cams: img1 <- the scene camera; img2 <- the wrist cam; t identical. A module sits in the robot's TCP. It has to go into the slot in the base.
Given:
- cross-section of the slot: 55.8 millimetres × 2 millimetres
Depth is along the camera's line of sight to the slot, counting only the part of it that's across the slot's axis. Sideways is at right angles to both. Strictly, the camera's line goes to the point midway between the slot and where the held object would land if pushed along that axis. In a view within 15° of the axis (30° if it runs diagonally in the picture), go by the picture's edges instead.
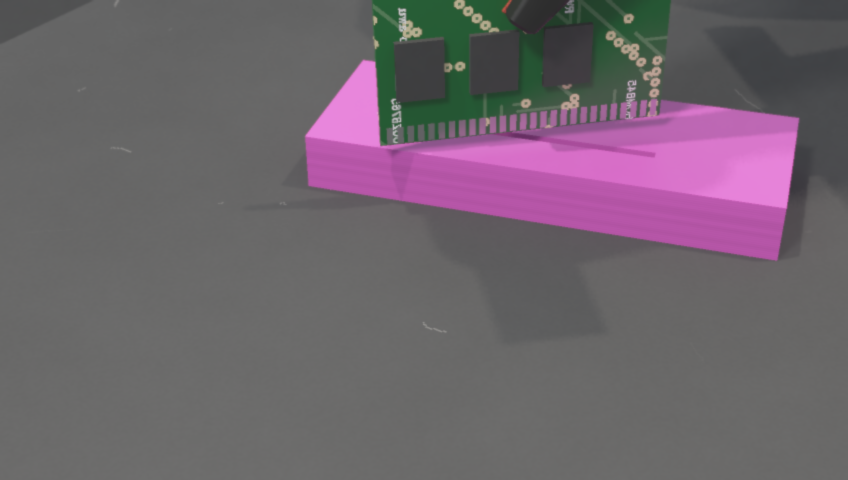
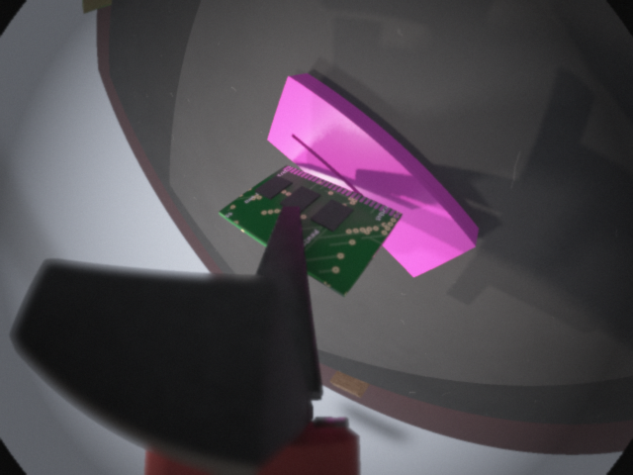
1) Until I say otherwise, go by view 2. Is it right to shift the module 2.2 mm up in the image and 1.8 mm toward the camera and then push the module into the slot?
No. Swing the module's back end 3 degrees toward the camera, pivoting on its leading end. Twist it 27 degrees clockwise, as seen from its back end. Then make that move, and guide it straight in.
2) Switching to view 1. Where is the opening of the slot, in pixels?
[513, 135]
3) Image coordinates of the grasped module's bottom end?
[520, 129]
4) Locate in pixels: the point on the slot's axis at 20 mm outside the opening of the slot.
[517, 42]
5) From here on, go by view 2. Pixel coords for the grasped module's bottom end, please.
[338, 186]
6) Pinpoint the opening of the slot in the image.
[340, 177]
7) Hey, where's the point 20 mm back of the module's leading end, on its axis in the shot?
[306, 214]
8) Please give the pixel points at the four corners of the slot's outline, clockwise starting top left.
[293, 133], [392, 223], [389, 225], [291, 136]
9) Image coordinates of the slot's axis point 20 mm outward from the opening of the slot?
[310, 201]
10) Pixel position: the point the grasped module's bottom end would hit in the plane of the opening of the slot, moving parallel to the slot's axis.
[341, 183]
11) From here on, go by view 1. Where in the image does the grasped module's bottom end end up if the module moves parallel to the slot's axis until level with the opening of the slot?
[520, 141]
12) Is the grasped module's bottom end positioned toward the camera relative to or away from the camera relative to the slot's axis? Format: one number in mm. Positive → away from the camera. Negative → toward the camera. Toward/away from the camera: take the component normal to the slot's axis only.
-2.5
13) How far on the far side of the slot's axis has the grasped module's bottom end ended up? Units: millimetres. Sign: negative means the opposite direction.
-2.5
